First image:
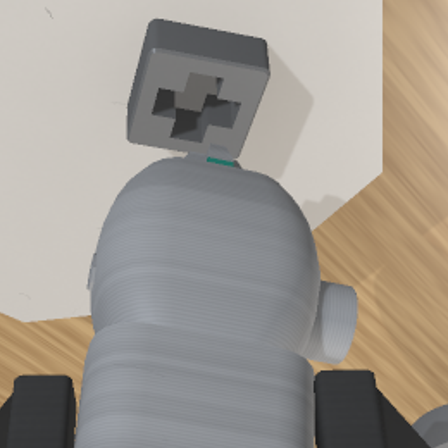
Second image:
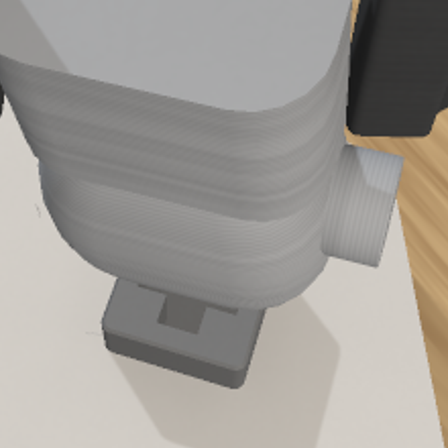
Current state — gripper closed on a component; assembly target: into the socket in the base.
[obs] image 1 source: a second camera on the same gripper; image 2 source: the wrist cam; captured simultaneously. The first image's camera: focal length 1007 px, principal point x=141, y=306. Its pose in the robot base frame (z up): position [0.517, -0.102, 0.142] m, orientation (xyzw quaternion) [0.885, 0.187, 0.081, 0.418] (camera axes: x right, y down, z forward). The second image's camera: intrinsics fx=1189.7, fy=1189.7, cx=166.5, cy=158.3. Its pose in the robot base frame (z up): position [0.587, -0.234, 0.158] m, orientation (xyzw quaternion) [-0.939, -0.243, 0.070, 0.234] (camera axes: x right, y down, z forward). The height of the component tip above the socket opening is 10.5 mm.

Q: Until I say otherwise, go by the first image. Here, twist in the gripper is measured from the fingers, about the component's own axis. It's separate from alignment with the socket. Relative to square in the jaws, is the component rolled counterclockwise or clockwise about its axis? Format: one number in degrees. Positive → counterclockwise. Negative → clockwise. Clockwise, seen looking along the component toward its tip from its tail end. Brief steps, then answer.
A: Across its tip, its midline runs from x=188, y=156 to x=235, y=165
Square in the fingers, that would run from x=188, y=160 to x=235, y=161
So it's rolled about 14° clockwise
So: -14
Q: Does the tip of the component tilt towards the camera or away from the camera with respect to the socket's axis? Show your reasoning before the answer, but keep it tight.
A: If it were straight, the component would be seen about 42° from end-on
It's seen about 46° from end-on
Its tail end leans 46 - 42 = 4° away from the camera, so its tip points towards the camera
So: towards
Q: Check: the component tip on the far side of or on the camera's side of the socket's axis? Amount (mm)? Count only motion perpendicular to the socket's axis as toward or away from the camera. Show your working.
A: The first image: tip at x=212, y=161, socket at x=196, y=108
The second image: tip at x=210, y=253, socket at x=192, y=281
Let g be the gap along the axis, d the offset away from the first image's camera, and s the offset to the right in the first image
s ≈ 2.0 mm
In the first image it looks 7.3 mm out along the axis: 0.63 g + 0.77 d - 0.01 s = 7.3
In the second image it looks 3.2 mm out along the axis: 0.38 g - 0.92 d - 0.01 s = 3.2
Solving: g = 10.6 mm, d = 0.9 mm
So: 0.9 mm to the far side
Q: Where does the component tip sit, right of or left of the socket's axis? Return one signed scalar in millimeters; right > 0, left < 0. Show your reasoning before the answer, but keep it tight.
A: Tip at x=212, y=161, socket at x=196, y=108
Gap along the axis ≈ 10.5 mm
Pushed straight in, it lands at x=209, y=112
Its miss has a component of 13.5 px right
Scale that way ≈ 6.82 px/mm
Offset = 13.5 / 6.82 = 2.0 mm
So: 2.0
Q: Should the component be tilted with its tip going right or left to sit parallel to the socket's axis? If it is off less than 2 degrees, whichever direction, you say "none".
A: left
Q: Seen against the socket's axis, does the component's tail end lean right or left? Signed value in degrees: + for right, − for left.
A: -5
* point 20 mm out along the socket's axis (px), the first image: x=199, y=205
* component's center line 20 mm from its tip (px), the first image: x=204, y=273
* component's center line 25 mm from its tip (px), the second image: x=192, y=160
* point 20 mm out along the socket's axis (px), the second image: x=192, y=209
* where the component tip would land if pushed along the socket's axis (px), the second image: x=209, y=288
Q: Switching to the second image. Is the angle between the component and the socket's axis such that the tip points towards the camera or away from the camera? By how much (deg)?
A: 4 degrees away
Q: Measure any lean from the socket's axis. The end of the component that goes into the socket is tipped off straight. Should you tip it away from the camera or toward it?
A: toward
